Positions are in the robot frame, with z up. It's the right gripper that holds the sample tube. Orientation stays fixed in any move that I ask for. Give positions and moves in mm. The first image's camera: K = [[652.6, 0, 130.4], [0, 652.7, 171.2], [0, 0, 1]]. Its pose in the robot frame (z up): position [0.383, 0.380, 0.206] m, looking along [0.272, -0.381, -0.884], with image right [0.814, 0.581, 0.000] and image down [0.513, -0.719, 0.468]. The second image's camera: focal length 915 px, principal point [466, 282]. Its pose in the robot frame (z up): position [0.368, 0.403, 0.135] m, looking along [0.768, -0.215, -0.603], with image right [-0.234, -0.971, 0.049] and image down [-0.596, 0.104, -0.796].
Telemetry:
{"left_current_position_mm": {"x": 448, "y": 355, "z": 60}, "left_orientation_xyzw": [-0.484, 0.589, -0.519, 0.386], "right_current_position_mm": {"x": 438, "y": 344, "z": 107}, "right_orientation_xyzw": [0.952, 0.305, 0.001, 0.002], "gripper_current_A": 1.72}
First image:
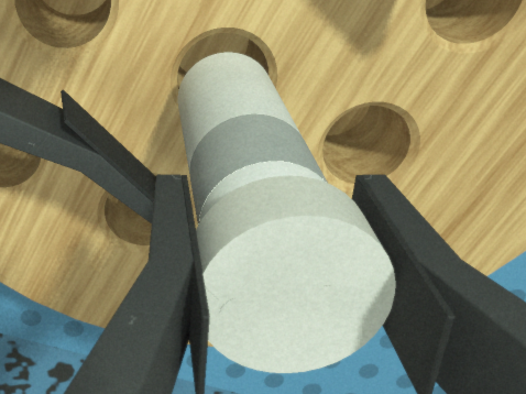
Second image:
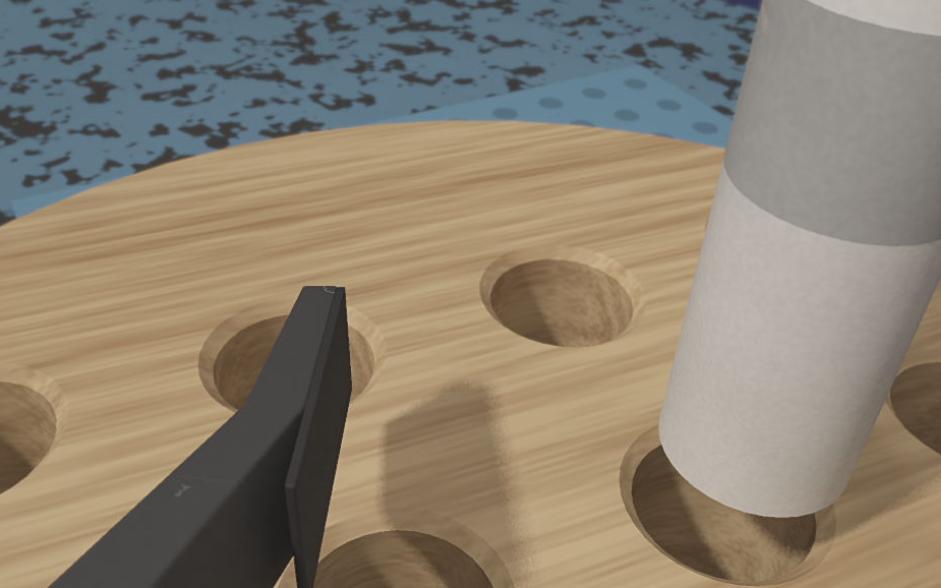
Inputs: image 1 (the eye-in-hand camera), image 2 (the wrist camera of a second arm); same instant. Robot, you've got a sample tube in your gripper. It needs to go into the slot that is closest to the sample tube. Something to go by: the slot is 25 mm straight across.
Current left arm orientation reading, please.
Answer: [-0.484, 0.589, -0.519, 0.386]

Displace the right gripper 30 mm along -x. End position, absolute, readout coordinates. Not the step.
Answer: {"x": 408, "y": 344, "z": 107}
